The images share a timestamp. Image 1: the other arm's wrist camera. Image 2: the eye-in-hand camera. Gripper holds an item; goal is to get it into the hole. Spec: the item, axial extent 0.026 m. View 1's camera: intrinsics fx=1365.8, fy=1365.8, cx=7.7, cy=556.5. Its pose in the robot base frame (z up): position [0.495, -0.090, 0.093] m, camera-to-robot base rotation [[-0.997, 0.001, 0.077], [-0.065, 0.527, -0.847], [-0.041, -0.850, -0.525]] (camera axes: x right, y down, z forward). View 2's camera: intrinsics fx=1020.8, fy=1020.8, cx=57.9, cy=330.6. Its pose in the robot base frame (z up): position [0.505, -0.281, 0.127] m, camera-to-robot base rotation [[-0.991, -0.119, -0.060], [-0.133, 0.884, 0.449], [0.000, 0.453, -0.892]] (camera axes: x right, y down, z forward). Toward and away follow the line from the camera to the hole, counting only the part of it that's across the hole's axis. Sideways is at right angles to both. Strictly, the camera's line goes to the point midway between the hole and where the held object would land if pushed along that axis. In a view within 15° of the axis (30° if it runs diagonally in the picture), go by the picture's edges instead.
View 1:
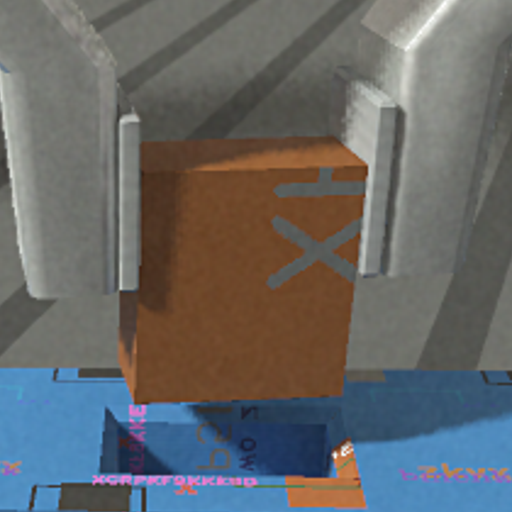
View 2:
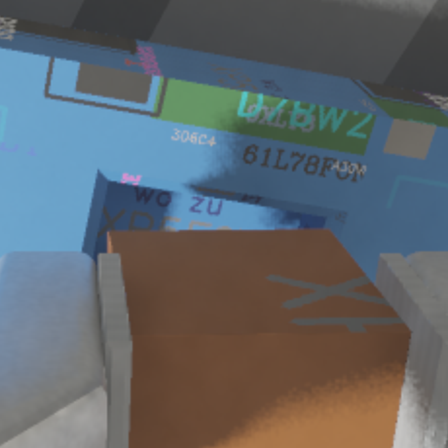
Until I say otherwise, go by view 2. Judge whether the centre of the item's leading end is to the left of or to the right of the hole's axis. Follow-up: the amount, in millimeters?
0 mm
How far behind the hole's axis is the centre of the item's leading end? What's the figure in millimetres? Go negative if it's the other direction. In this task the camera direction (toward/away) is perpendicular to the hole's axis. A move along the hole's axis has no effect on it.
-1
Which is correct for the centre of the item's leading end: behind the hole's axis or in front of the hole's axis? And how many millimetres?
In front, 1 mm
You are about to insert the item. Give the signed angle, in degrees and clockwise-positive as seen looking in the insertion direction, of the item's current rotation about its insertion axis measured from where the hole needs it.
-10°
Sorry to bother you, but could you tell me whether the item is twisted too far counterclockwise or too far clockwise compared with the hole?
Counterclockwise
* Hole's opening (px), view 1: (223, 439)
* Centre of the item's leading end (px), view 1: (226, 378)
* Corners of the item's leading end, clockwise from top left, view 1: (117, 361), (311, 353), (341, 396), (134, 405)
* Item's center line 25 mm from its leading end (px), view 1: (241, 160)
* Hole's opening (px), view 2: (204, 265)
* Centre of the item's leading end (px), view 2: (215, 287)
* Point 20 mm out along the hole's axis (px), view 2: (230, 345)
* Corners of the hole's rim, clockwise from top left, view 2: (109, 184), (330, 222), (293, 339), (84, 306)
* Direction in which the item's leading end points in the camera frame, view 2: [-0.03, -0.43, 0.90]
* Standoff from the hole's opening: 8 mm
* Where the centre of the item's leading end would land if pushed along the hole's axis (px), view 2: (206, 259)
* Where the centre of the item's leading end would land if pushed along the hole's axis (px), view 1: (223, 436)
